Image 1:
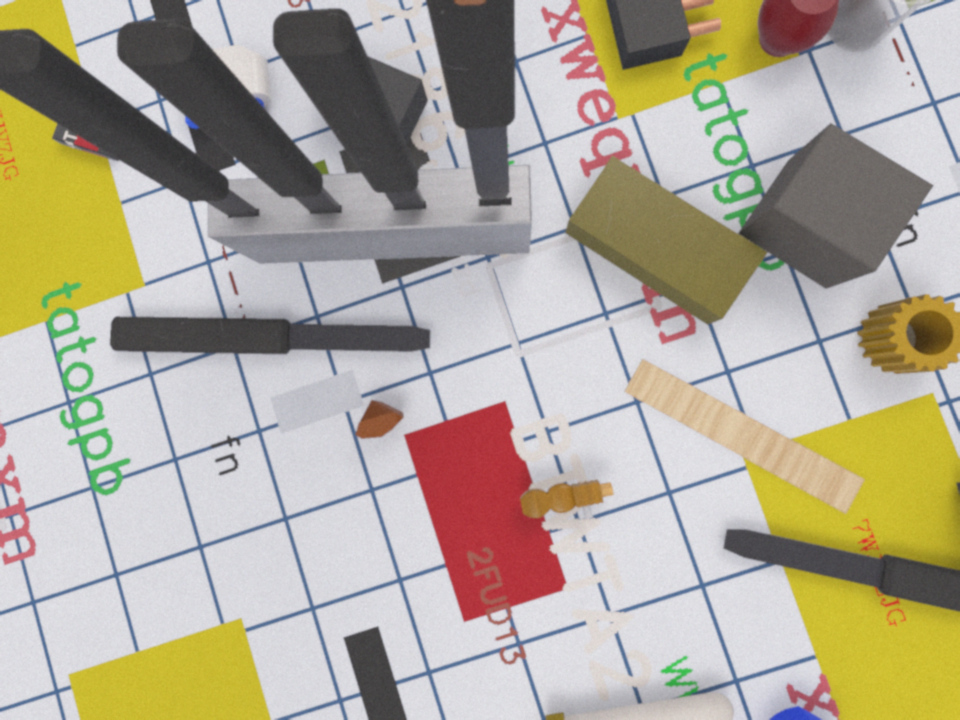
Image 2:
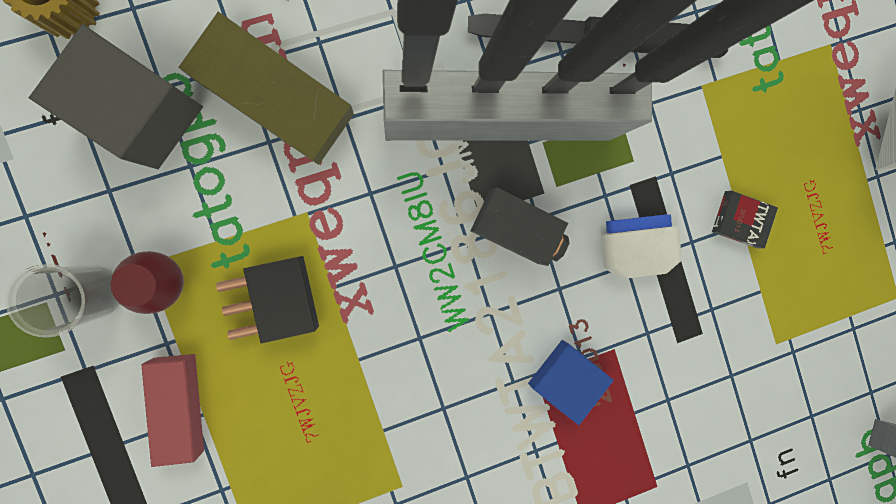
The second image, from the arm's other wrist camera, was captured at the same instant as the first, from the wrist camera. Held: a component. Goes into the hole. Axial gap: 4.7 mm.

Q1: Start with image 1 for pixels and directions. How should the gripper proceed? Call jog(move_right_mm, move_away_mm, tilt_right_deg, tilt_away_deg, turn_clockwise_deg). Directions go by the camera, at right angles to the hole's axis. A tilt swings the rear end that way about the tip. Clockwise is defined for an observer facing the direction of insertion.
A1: jog(0.2, 0.1, 0, 0, 0)

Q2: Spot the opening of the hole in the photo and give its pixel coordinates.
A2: [495, 201]

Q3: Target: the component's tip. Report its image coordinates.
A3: [494, 197]

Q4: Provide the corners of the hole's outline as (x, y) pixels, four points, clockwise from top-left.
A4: [478, 198], [511, 197], [512, 205], [478, 206]

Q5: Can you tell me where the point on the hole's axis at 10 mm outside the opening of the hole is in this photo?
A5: [494, 192]

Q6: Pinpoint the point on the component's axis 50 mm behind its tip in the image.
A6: [486, 133]

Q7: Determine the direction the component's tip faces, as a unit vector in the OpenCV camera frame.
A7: [0.06, 0.06, 1.00]

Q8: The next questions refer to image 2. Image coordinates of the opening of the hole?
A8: [413, 88]

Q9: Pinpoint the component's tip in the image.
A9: [414, 85]

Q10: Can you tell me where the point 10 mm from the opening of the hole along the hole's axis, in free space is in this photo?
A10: [414, 81]

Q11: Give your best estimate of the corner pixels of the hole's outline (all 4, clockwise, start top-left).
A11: [399, 84], [427, 85], [427, 92], [399, 92]

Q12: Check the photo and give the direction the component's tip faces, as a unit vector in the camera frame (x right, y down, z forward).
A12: [-0.11, -0.03, 0.99]

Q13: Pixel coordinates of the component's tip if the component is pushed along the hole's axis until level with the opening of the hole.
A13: [414, 88]

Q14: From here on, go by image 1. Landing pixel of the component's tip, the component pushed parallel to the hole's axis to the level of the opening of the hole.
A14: [494, 202]

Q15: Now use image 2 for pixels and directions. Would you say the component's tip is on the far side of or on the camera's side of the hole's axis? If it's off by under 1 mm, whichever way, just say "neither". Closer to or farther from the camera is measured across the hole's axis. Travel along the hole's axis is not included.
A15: neither
